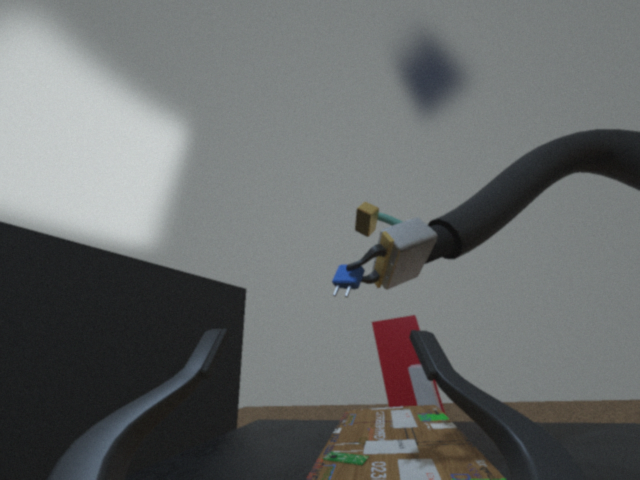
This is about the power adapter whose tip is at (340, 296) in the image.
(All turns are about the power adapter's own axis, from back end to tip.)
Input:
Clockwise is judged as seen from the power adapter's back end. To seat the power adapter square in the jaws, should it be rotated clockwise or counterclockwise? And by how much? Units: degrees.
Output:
counterclockwise, 32°

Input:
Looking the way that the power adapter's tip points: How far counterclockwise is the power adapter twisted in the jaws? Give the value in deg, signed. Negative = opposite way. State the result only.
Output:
-32

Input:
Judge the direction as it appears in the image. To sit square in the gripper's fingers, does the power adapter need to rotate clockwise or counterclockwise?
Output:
clockwise

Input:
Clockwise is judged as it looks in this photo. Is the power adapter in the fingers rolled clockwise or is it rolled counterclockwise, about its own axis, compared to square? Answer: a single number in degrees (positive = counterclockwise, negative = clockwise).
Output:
32
